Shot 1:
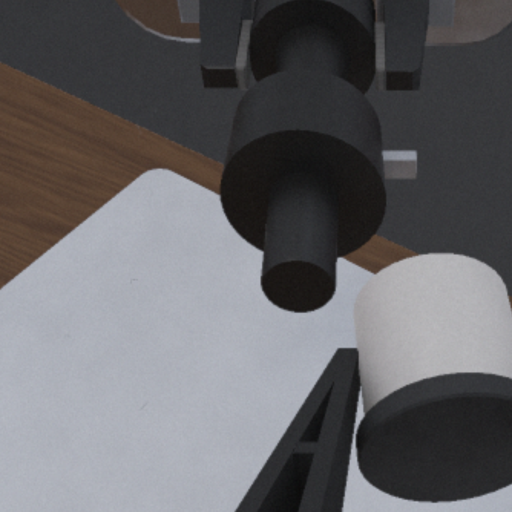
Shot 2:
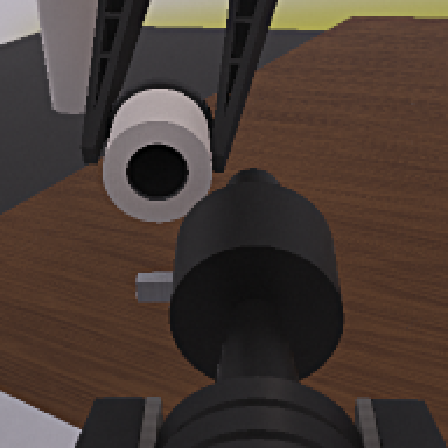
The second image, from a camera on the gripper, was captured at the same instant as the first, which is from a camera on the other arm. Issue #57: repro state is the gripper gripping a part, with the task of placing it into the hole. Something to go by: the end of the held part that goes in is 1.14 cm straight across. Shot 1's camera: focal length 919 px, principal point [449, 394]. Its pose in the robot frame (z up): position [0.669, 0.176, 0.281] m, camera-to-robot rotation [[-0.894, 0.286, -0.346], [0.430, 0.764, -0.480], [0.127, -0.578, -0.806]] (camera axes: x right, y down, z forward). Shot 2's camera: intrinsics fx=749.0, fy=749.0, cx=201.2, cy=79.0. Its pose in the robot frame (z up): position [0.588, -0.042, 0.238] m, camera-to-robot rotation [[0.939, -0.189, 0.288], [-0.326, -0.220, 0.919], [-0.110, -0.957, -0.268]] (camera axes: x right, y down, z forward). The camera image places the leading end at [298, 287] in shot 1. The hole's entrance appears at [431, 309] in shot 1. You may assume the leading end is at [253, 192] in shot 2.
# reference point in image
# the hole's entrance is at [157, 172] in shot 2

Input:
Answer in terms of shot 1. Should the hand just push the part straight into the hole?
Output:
No. Swing the part's tail end 5° to the left and 4° toward the viewer, pivoting on its leading end. Move the part 19.3 mm to the right and 0.7 mm toward the viewer. Then guide it straight in.
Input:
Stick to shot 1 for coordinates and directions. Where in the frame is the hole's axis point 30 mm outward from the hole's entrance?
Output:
[407, 175]
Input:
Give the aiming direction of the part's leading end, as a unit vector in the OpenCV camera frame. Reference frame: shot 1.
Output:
[0.06, 0.77, -0.64]
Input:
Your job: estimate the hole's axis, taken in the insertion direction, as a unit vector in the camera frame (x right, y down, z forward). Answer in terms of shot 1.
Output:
[0.14, 0.80, -0.58]
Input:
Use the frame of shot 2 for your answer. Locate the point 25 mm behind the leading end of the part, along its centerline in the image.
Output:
[254, 265]
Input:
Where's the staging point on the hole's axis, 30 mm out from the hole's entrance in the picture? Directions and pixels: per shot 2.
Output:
[152, 244]
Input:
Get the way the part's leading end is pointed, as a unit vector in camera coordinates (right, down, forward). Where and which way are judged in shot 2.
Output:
[0.05, -0.35, 0.93]
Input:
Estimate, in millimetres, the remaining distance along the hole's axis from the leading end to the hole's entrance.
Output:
7.9 mm
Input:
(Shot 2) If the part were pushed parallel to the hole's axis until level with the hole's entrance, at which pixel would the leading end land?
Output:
[249, 176]
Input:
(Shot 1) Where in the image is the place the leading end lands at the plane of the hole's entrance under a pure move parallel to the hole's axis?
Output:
[300, 326]
